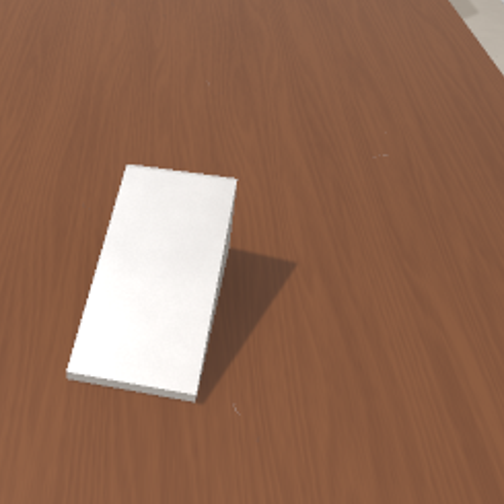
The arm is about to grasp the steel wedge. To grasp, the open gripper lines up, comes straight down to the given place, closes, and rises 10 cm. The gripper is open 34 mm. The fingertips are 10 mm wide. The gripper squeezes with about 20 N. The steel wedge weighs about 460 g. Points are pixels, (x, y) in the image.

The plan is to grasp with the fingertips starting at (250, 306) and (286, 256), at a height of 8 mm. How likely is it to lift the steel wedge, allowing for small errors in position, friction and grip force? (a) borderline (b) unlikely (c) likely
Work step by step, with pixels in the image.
Way in: clear.
Between the pads: nothing. They close 7 mm to the side of it.
Answer: b
